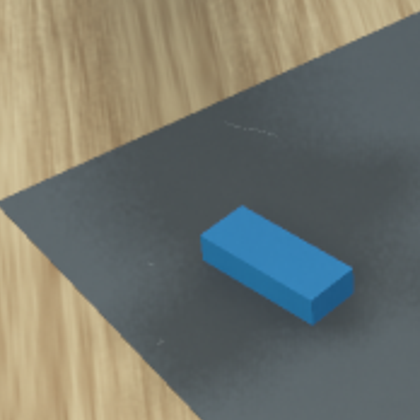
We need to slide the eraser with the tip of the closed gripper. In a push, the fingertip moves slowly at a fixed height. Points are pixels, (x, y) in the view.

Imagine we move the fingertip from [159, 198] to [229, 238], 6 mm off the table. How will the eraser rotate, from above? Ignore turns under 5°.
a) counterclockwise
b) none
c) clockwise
b
